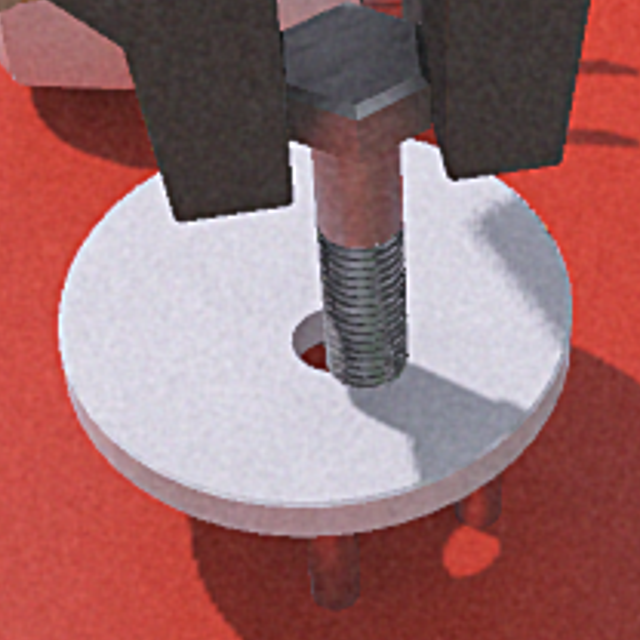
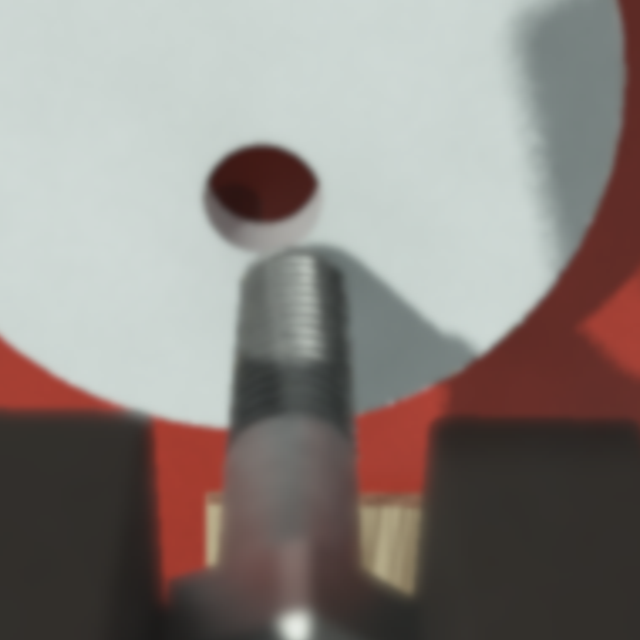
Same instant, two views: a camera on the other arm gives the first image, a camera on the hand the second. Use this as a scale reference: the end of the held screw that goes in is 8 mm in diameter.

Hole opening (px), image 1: (334, 339)
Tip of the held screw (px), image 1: (367, 360)
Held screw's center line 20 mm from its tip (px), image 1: (359, 217)
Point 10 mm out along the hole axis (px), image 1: (331, 269)
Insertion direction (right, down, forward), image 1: [-0.03, 0.71, 0.70]
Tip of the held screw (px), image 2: (294, 291)
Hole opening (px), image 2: (262, 199)
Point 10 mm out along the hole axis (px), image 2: (261, 267)
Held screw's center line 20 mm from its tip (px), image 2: (291, 466)
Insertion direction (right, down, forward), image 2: [-0.03, -0.58, 0.82]
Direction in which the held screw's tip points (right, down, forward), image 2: [-0.02, -0.60, 0.80]
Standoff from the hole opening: 0.3 cm
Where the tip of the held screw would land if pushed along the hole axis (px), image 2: (294, 273)
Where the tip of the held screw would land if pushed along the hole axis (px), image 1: (368, 379)

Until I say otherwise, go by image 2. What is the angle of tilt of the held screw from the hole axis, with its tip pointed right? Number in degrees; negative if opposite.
1.0

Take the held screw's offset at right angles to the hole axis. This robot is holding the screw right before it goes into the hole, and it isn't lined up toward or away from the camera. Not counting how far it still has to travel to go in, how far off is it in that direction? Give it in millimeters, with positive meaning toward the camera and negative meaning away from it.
-6 mm

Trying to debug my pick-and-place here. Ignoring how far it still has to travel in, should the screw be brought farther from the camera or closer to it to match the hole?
Closer

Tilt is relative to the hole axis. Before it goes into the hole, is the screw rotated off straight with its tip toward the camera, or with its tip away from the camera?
It's rotated with its tip toward the camera.

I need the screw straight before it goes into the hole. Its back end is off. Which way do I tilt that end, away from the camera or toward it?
Toward the camera.

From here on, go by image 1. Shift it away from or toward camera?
Away
